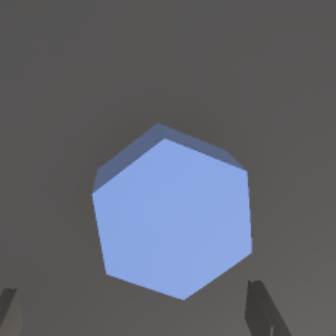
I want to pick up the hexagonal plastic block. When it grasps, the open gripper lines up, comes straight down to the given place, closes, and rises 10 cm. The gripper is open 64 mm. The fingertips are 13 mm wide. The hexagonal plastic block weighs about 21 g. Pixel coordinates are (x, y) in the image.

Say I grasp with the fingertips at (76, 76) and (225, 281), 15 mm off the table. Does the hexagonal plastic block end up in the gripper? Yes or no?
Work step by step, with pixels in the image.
Way in: clear.
The fingers overlap it by 7 mm from their tips.
Width at the pads: 34 mm
Once gripped, the pads press on it head-on.
Weight: about 21 g
Center of mass: (170, 209), 1 mm horizontally from the middle of where it's gripped
The pads can hold that.
Answer: Yes
